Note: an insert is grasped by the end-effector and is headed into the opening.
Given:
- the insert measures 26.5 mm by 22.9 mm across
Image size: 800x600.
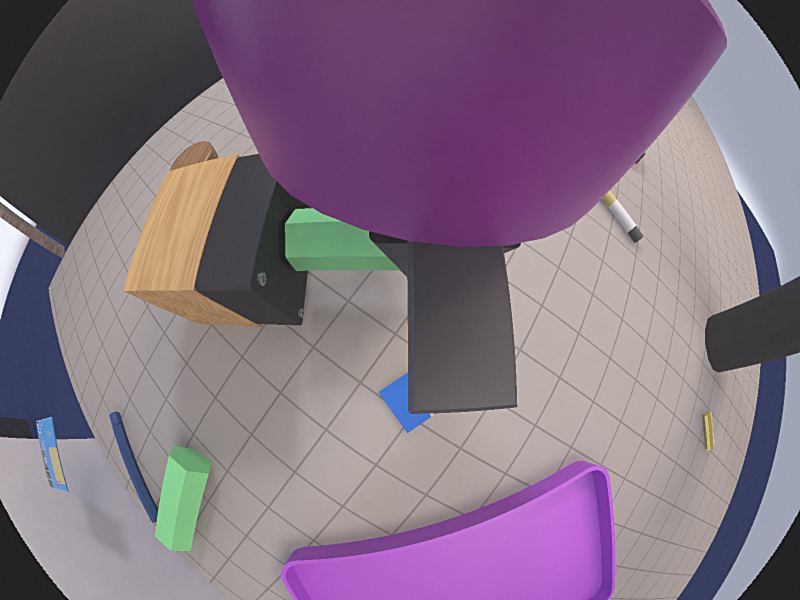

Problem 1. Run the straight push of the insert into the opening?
Yes. It's lined up and straight, so push it straight in.
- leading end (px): [295, 240]
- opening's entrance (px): [289, 240]
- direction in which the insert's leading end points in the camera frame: [-1.00, -0.01, -0.03]
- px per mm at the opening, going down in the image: 2.3
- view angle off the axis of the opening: 68.6°
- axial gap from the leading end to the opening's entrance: 0.28 cm
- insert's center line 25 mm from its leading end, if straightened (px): [352, 238]
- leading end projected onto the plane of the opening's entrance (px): [289, 240]
